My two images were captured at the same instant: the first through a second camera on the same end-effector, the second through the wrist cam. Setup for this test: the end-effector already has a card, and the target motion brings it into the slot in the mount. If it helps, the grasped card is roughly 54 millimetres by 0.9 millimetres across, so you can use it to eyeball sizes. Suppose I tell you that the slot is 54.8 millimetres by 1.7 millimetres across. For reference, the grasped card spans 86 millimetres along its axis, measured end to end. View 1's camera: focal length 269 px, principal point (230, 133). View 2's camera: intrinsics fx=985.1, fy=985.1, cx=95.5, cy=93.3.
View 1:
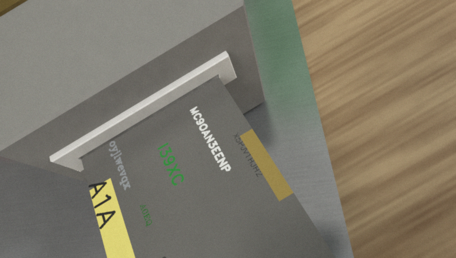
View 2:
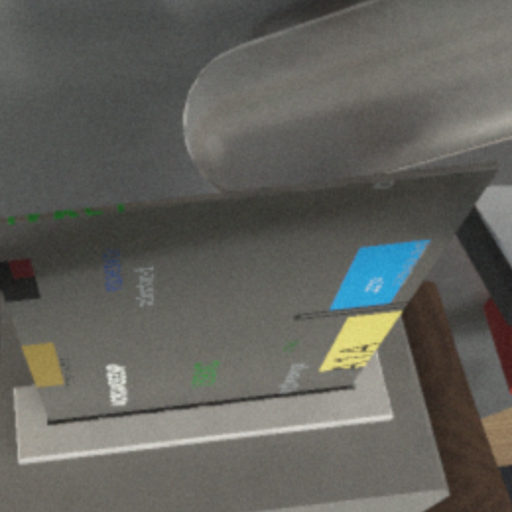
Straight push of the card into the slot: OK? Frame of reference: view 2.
Yes. It's lined up and straight, so slide it straight in.
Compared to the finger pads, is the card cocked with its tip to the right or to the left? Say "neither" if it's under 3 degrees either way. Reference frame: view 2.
neither
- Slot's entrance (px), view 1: (149, 117)
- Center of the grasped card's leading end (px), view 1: (150, 118)
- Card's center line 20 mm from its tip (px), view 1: (171, 167)
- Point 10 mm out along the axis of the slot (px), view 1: (160, 140)
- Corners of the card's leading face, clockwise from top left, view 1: (84, 156), (215, 78), (215, 80), (86, 157)
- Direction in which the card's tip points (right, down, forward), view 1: [-0.46, -0.77, 0.44]
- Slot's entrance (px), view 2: (200, 401)
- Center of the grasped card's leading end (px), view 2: (200, 400)
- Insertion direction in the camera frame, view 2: [0.05, 0.51, 0.86]
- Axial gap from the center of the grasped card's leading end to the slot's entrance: 0.0003 m
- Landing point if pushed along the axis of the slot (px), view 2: (200, 401)
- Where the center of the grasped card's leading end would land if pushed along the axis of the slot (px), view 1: (150, 117)
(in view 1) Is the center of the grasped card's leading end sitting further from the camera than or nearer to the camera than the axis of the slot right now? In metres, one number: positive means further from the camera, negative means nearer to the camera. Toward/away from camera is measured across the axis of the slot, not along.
0.0001
